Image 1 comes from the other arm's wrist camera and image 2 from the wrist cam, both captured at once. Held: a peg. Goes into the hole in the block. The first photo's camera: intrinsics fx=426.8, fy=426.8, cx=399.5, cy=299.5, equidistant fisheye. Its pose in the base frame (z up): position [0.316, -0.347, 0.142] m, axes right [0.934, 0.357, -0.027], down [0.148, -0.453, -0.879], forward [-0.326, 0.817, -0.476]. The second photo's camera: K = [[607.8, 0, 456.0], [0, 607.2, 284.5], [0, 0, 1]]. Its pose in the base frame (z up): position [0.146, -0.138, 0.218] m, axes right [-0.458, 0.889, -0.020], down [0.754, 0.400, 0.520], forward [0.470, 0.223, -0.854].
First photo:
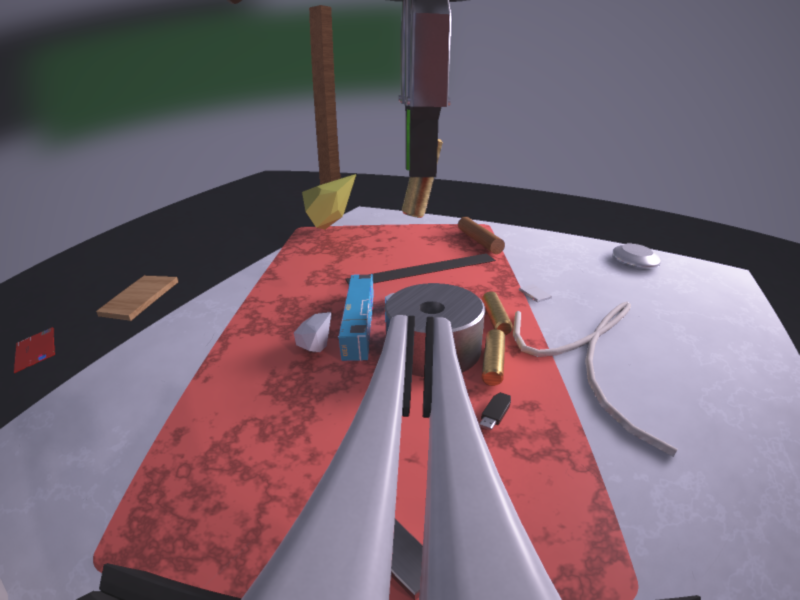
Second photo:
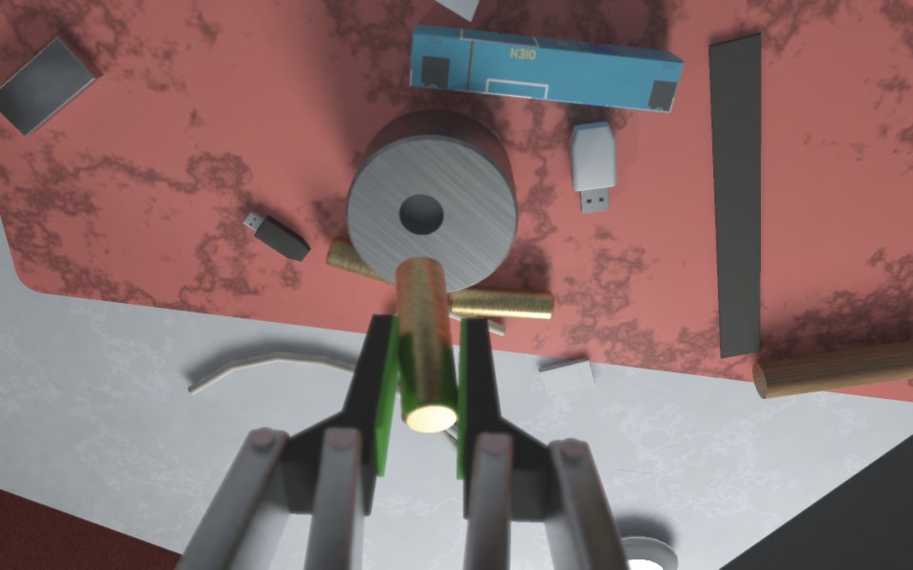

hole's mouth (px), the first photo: x=431, y=307
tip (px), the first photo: x=412, y=215
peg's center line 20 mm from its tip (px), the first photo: x=420, y=184
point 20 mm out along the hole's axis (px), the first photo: x=432, y=280
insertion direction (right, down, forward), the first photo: [0.03, 0.88, 0.48]
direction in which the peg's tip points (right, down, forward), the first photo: [-0.23, 0.92, 0.33]
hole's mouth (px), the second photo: x=421, y=215
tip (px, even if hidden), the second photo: x=419, y=270
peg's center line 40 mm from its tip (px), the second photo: x=428, y=386
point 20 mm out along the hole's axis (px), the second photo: x=417, y=238
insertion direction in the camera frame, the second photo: [0.02, -0.52, 0.85]
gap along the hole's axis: 64 mm
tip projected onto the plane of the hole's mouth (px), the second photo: x=431, y=187
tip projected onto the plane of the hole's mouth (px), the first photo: x=413, y=305
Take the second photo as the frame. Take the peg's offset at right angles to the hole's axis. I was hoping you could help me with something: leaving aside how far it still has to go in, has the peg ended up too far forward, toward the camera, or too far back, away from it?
forward
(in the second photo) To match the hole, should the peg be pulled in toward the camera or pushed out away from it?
Pushed out
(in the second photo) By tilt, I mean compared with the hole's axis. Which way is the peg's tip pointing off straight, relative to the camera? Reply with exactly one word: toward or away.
toward
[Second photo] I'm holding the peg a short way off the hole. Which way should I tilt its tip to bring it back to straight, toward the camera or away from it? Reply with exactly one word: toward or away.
away
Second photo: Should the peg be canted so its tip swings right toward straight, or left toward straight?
Right
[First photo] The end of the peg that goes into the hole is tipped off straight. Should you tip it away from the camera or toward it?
away
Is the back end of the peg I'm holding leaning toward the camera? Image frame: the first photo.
No.
